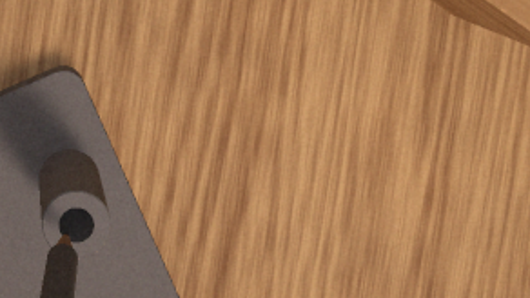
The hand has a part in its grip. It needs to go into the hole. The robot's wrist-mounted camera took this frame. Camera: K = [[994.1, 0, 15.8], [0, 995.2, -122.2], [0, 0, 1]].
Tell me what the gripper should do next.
Swing the part's tail end 7° right, pivoting on its leading end. Move the part 3.1 mm right and 0.9 mm to the near side. Then guide it straight in.
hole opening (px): (76, 225)
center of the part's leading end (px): (66, 232)
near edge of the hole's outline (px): (74, 207)
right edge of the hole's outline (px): (94, 222)
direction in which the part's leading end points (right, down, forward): [0.11, -0.08, 0.99]
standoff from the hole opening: 1.9 mm
